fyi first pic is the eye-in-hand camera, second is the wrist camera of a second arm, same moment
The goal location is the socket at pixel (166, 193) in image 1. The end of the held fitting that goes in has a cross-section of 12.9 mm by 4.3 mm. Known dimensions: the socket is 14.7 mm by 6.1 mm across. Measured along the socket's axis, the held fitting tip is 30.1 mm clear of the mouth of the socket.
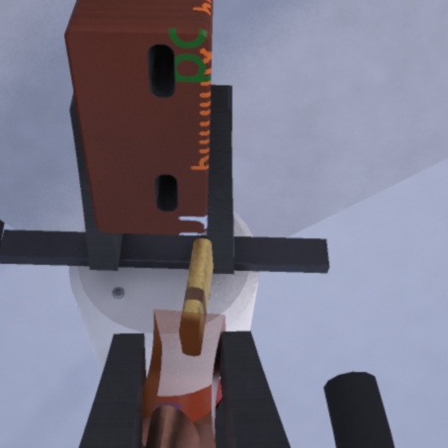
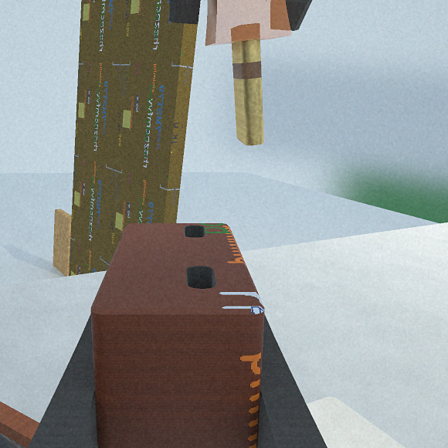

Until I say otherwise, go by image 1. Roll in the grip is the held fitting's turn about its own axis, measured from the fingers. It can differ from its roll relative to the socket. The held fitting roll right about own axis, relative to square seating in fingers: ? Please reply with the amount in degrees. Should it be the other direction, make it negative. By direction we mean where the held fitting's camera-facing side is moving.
-4
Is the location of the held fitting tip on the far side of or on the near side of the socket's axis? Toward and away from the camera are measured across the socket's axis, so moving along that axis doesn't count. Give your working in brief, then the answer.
Image 1: tip at [203, 253], socket at [166, 193]
Image 2: tip at [249, 140], socket at [200, 276]
Let g be the gap along the axis, d the offset away from image 1's camera, and s the offset to the right in image 1
s ≈ 11.0 mm
In image 1 it looks 13.8 mm out along the axis: 0.69 g + 0.72 d - 0.03 s = 13.8
In image 2 it looks 31.5 mm out along the axis: 0.94 g - 0.35 d = 31.5
Solving: g = 30.1 mm, d = -9.2 mm
So: Near side
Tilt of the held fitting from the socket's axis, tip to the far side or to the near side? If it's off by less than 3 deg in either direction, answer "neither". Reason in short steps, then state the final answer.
If it were straight, the held fitting would be seen about 49° from end-on
It's seen about 55° from end-on
Its back end leans 55 - 49 = 6° to the far side, so its tip points to the near side
So: Near side
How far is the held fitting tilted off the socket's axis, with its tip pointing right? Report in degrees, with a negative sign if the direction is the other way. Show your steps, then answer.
Tip at [203, 253]
30 mm back along its center line: [186, 365]
If it were straight, that would be at [200, 360]
The difference has a component of 13.1 px left
At about 4.66 px/mm, that's 13.1 / 4.66 = 2.8 mm
Its back end leans asin(2.8 / 30) = 5° that way, so its tip points right
So: 5
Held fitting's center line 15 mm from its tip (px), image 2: [246, 73]
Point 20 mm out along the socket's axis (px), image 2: [201, 190]
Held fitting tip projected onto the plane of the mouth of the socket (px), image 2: [245, 263]
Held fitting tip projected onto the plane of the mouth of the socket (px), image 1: [206, 171]
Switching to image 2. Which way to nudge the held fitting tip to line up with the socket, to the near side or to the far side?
Near side
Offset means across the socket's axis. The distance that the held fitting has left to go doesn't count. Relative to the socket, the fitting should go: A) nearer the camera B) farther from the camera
A
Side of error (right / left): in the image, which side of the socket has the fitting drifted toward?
Right
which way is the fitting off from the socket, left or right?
right
